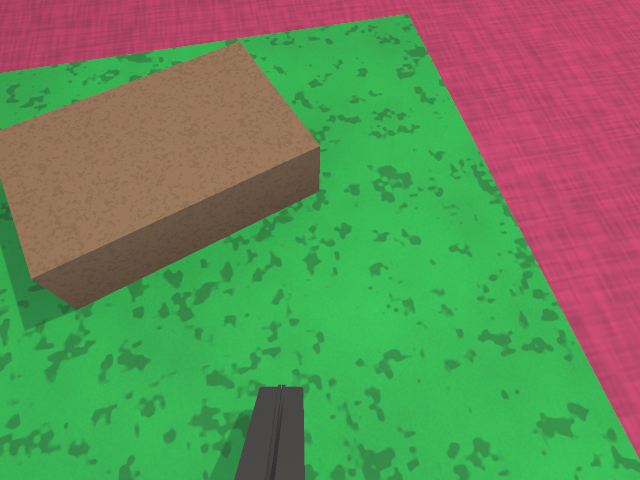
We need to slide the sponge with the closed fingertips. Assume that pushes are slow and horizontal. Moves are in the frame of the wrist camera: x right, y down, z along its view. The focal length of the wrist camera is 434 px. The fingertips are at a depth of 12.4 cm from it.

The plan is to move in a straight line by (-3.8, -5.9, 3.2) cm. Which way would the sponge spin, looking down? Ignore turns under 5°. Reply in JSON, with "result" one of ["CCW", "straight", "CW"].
{"result": "straight"}
